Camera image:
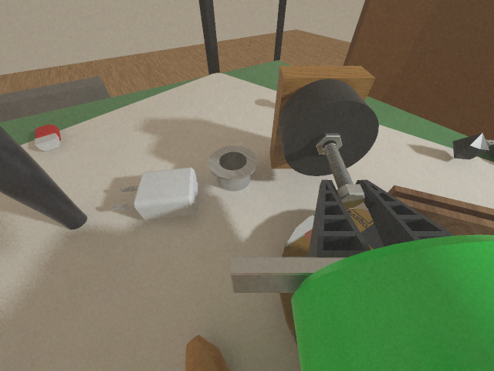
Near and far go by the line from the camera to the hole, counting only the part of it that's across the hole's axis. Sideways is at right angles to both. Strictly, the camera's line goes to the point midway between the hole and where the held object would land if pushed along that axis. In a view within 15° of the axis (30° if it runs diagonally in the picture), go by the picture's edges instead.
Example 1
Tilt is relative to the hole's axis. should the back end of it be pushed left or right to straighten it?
right

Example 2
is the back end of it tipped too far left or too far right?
left

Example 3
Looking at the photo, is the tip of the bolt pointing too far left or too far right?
It's pointing too far right.
